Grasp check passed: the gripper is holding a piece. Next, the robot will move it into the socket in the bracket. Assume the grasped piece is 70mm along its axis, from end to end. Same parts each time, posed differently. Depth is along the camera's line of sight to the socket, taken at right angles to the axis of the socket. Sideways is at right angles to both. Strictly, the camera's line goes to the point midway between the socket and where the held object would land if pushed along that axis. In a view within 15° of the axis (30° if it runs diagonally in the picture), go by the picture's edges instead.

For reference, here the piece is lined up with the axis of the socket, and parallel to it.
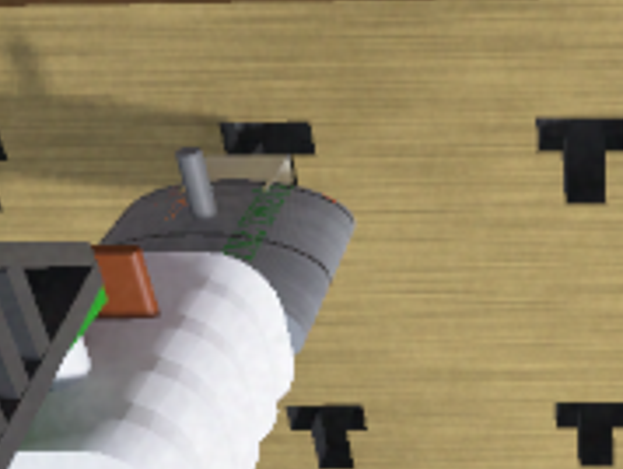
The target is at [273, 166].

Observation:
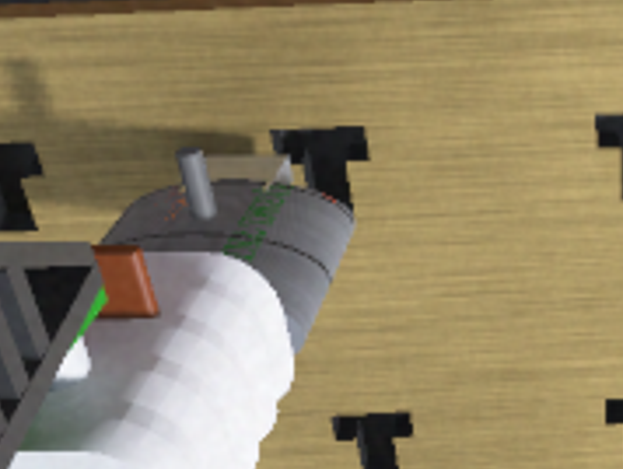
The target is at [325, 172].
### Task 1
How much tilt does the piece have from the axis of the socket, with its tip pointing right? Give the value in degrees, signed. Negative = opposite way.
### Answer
5.1

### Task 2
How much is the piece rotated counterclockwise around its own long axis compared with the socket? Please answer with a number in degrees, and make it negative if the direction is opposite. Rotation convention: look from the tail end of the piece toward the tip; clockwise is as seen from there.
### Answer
0.0

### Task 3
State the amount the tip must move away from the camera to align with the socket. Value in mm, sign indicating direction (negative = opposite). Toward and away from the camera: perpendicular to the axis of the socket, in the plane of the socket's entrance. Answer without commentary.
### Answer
-4.4

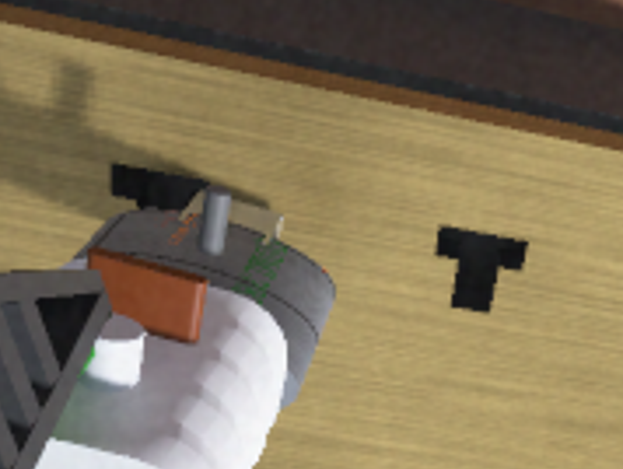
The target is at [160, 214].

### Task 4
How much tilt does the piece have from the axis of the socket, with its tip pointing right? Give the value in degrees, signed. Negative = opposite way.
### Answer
4.3

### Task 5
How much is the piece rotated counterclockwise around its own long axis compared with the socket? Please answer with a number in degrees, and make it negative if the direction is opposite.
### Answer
-5.3

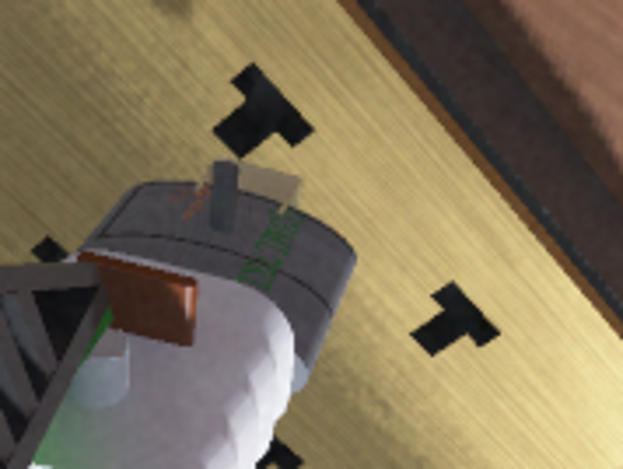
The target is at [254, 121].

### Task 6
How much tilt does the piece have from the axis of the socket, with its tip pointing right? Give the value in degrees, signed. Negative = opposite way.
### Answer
2.5

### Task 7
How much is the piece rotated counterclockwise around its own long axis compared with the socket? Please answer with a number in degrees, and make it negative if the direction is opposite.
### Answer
38.7

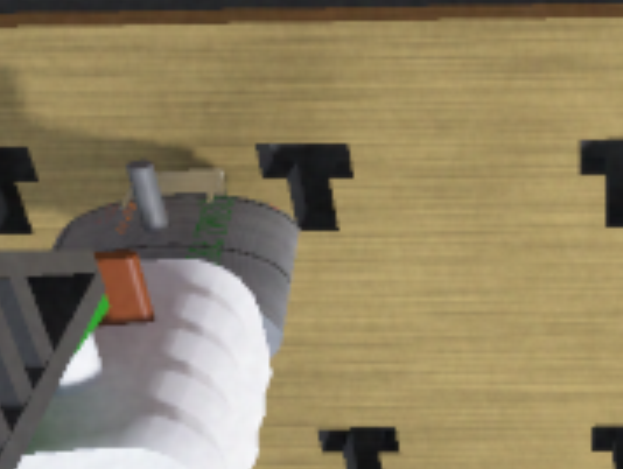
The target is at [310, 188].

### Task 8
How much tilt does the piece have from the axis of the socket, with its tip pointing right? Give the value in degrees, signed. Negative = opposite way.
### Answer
-9.4

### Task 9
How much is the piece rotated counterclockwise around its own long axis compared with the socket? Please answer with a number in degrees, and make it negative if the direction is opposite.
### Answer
-0.7

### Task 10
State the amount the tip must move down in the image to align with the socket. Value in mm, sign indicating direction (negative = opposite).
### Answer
-0.8

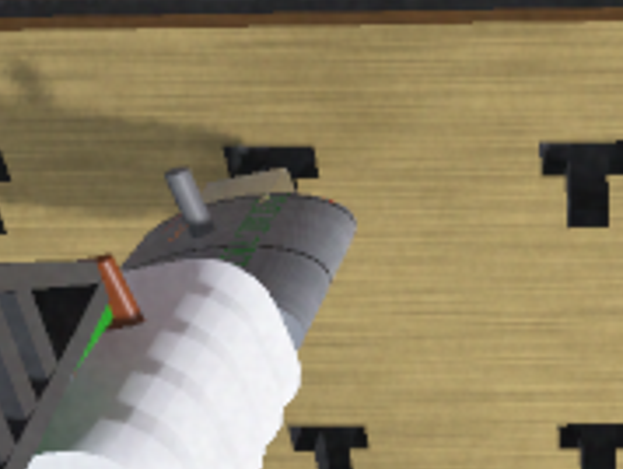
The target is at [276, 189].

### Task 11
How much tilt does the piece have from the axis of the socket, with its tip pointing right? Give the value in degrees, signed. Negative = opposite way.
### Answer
0.7

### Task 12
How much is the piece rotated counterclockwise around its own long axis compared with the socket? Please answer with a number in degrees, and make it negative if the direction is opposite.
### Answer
10.6

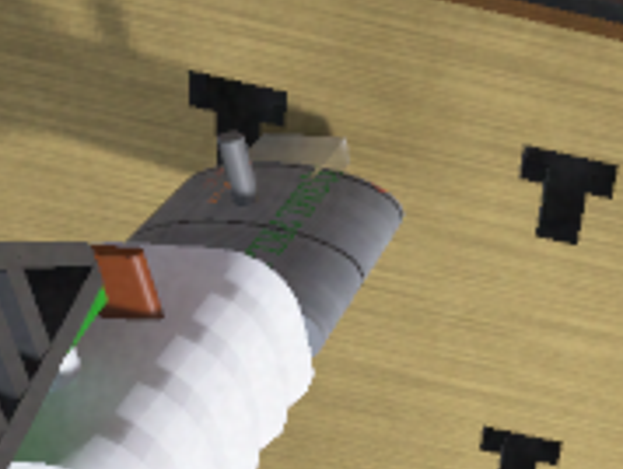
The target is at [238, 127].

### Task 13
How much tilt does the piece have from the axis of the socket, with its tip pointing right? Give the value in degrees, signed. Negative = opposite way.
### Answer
2.3

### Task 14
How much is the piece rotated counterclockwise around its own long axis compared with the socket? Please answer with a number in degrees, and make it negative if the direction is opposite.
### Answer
12.2

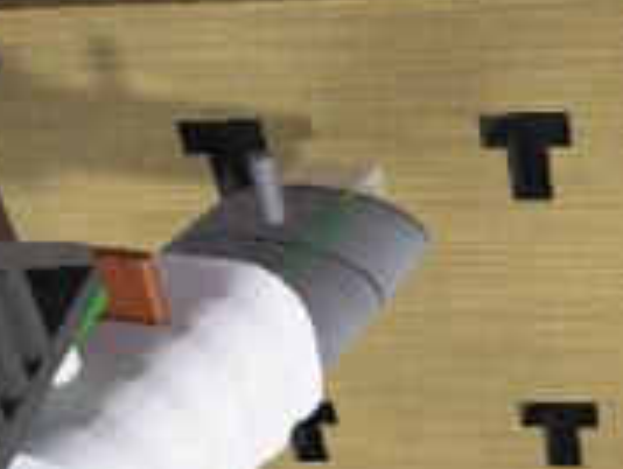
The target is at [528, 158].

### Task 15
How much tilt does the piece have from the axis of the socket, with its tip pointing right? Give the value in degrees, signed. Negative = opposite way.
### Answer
5.8

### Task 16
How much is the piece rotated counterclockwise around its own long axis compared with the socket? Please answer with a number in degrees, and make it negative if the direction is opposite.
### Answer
-2.8

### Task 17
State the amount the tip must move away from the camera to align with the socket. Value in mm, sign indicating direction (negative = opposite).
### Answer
-13.7
